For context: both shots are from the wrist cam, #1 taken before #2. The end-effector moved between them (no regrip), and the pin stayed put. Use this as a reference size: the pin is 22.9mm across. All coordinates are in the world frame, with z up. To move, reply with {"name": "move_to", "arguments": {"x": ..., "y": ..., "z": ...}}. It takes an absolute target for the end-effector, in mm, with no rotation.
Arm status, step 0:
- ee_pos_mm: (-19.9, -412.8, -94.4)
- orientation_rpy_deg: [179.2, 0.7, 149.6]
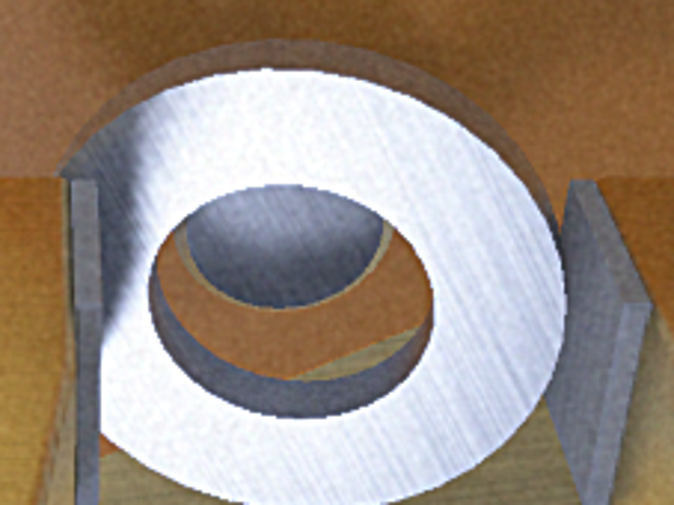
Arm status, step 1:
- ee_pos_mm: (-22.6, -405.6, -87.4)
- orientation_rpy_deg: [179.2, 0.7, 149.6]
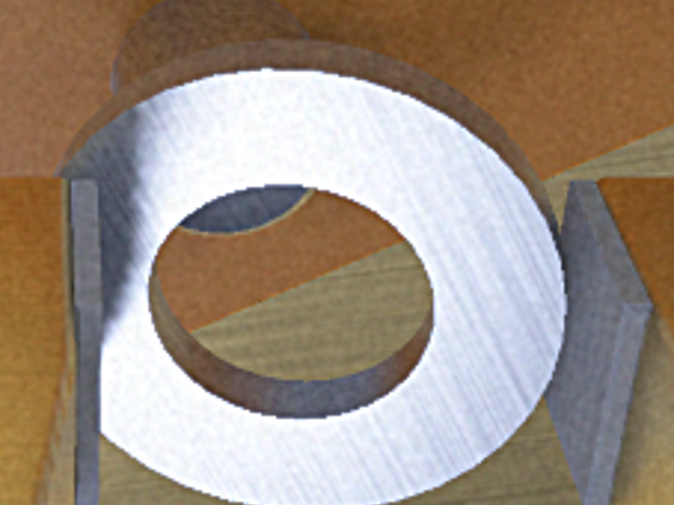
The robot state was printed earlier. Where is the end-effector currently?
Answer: (-22.6, -405.6, -87.4)
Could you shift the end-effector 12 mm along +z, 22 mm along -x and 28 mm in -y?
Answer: {"name": "move_to", "arguments": {"x": -44.6, "y": -433.6, "z": -75.4}}
